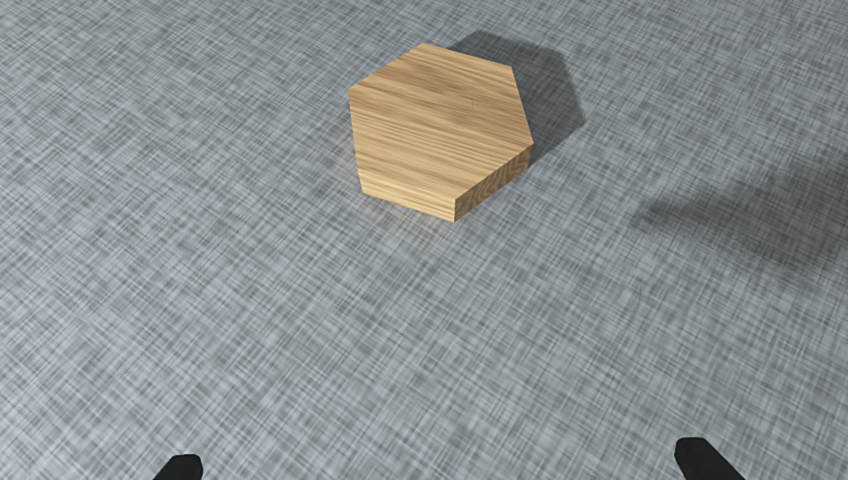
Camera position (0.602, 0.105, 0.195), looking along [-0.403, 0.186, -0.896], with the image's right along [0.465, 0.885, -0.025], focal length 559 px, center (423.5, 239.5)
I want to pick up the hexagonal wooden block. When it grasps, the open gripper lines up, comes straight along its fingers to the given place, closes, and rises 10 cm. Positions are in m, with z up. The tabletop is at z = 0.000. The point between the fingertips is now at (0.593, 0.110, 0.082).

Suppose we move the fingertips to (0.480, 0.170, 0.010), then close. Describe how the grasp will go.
It's held firmly, and lifts cleanly.
